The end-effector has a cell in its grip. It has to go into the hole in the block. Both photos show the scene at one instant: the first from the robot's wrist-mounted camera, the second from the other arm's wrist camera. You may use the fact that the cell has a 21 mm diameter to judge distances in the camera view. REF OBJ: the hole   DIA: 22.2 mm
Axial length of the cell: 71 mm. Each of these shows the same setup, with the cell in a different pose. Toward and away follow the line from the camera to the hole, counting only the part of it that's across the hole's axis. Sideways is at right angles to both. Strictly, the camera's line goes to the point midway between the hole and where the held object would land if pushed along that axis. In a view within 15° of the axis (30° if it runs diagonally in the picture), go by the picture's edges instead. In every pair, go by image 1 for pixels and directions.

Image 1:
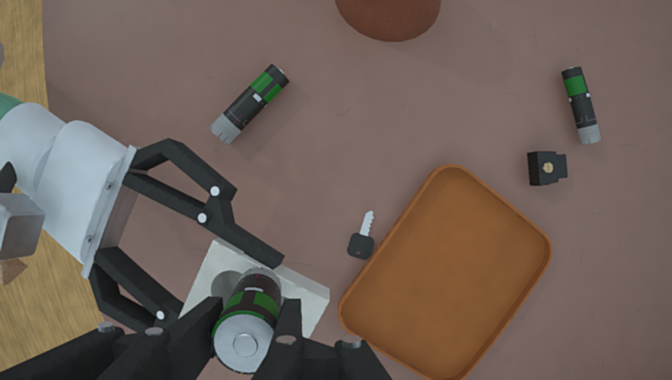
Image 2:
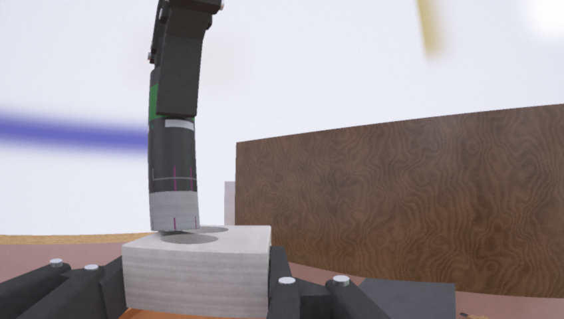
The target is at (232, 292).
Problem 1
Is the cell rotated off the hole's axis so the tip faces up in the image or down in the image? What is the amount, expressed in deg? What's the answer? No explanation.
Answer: down, 2°

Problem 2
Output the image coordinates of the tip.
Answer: (259, 288)

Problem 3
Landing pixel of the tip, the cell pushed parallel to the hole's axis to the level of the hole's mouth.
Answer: (259, 287)

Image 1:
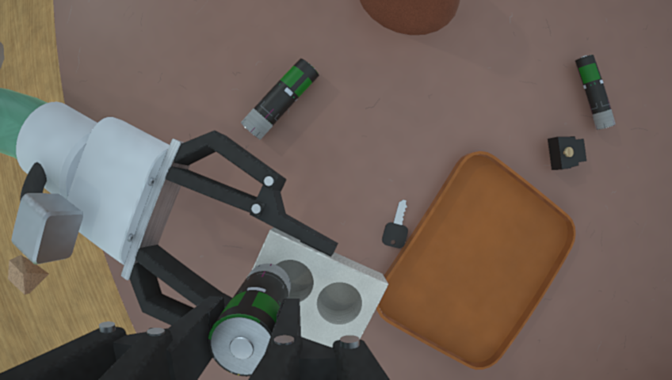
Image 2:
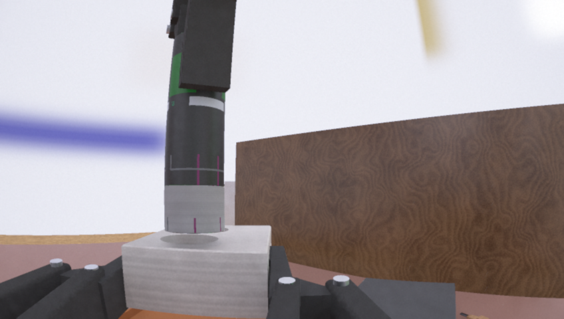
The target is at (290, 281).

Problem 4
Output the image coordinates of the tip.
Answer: (268, 284)

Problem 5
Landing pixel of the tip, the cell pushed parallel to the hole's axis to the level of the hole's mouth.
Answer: (270, 282)

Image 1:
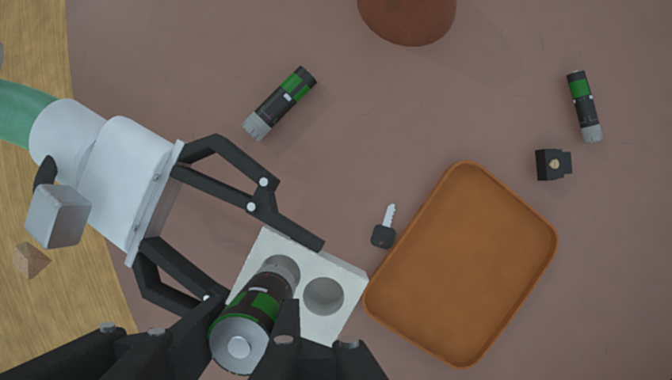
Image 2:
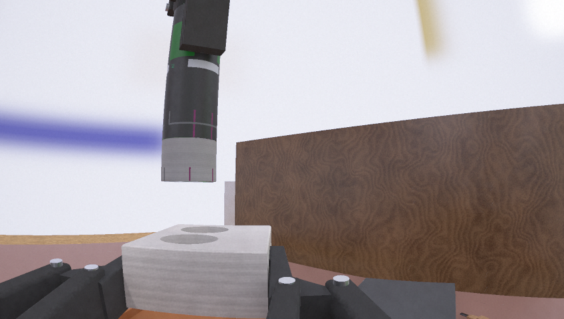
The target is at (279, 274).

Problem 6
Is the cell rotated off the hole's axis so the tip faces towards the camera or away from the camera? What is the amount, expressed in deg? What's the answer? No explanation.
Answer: 0°

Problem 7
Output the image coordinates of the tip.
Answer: (273, 285)

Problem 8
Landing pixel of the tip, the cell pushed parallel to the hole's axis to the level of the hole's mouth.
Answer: (279, 274)

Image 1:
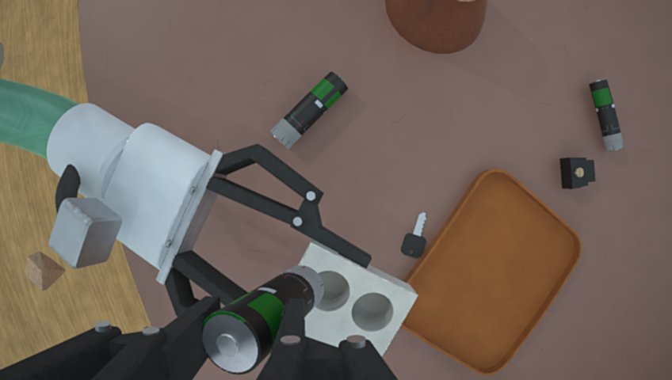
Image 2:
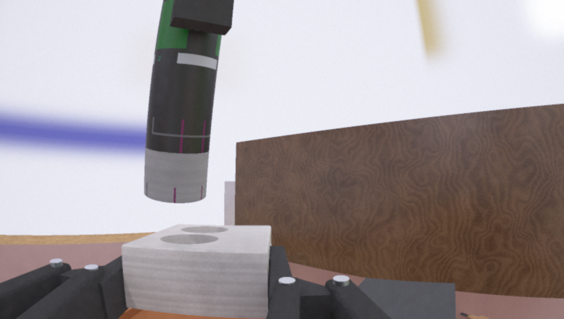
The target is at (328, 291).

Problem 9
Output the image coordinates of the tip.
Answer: (302, 287)

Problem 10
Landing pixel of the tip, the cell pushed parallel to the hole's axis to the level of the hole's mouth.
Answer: (305, 278)
